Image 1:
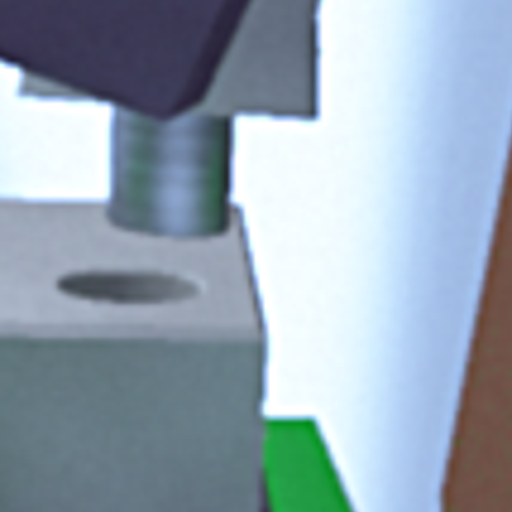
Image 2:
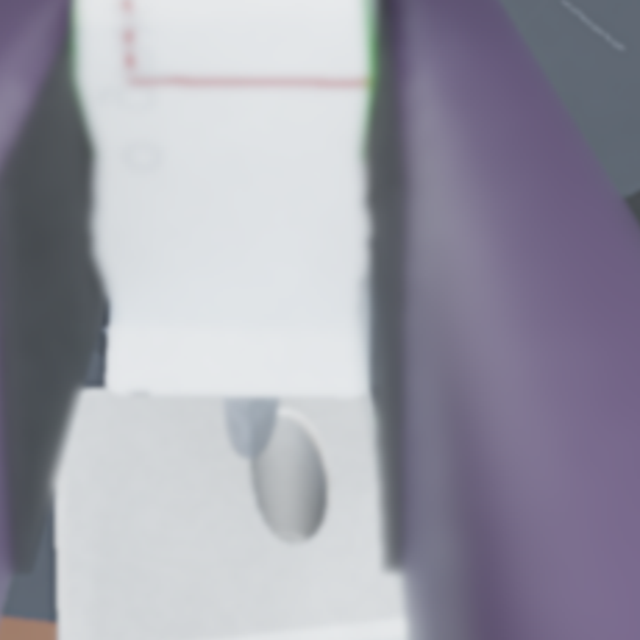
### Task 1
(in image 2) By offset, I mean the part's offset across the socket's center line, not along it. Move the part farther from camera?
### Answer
No

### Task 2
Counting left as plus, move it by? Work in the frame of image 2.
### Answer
-2.3 mm

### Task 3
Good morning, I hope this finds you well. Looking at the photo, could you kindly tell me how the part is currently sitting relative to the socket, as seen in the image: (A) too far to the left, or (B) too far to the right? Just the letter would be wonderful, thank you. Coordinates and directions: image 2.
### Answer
A

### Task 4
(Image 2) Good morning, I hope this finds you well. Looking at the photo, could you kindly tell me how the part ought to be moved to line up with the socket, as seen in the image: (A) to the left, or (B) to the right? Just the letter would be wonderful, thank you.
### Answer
B

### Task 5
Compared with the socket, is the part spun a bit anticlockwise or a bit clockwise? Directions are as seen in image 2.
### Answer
clockwise
